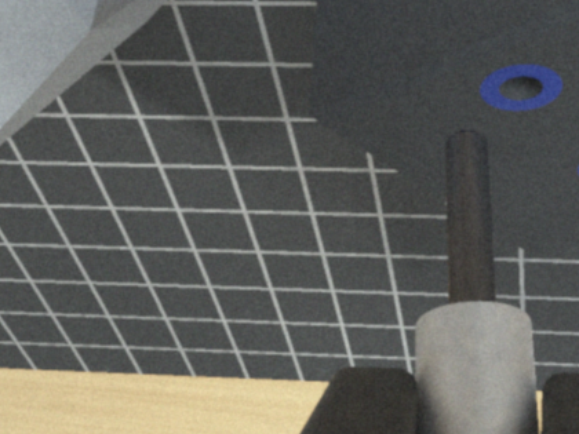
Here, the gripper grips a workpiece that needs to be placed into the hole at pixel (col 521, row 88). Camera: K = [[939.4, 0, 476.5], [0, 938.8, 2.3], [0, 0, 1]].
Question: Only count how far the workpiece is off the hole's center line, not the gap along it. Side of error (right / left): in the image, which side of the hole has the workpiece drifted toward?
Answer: Left
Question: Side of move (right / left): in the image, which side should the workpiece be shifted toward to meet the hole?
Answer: Right
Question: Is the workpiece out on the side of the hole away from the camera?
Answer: No
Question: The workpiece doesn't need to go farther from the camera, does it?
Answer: Yes, it does.
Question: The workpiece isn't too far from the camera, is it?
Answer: No, it isn't.
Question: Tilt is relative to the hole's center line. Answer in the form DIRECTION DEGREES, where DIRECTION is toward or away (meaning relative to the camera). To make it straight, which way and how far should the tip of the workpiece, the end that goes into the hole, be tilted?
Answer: toward 2.4
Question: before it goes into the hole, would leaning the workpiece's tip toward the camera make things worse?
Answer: no
